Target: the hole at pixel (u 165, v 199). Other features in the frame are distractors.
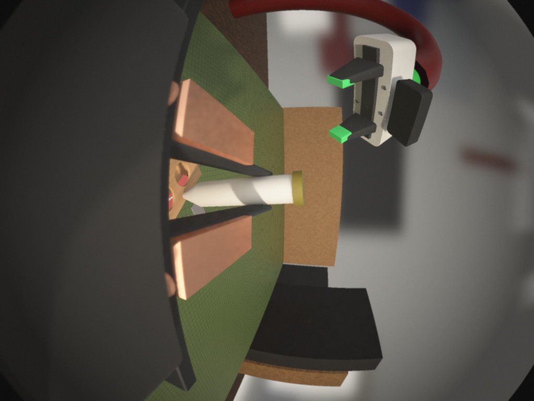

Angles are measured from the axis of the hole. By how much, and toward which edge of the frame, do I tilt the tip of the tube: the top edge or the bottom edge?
5° toward the top edge
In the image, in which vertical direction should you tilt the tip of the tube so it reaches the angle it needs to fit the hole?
Up
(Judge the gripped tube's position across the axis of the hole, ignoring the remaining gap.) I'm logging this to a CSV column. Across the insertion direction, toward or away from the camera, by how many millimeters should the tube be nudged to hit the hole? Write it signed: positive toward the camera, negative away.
18.4
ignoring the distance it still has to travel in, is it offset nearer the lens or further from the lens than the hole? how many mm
further from the lens, 18.4 mm
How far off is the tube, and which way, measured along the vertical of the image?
3.2 mm toward the top
